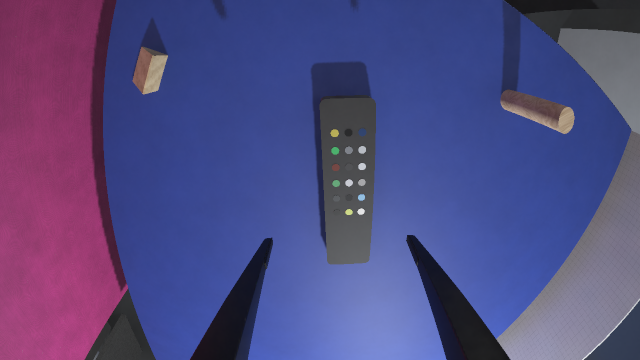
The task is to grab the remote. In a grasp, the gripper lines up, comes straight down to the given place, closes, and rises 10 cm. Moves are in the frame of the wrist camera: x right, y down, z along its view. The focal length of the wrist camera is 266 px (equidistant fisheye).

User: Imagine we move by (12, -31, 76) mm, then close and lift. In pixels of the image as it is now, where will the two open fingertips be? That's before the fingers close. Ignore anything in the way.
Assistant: (298, 190) and (394, 189)

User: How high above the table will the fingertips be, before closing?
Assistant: 16 mm

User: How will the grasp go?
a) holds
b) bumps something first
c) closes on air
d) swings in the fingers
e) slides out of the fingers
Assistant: a

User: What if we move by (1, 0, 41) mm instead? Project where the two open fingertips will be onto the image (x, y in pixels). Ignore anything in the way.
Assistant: (282, 229) and (391, 227)

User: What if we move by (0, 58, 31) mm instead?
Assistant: (281, 297) and (390, 294)

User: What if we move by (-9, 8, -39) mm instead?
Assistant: (246, 269) and (412, 266)
